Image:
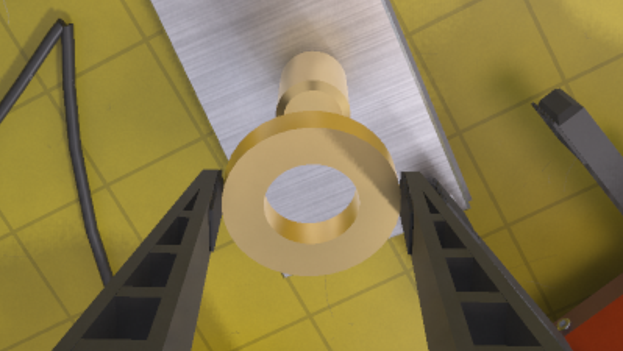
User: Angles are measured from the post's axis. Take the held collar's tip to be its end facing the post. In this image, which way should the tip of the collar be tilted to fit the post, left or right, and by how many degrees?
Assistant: Right, 3 degrees
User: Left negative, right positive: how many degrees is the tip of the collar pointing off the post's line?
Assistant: -3°
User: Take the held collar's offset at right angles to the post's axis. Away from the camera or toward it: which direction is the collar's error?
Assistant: Away from the camera.
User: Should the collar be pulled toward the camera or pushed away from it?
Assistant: pulled
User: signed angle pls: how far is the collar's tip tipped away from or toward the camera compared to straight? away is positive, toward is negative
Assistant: -9°
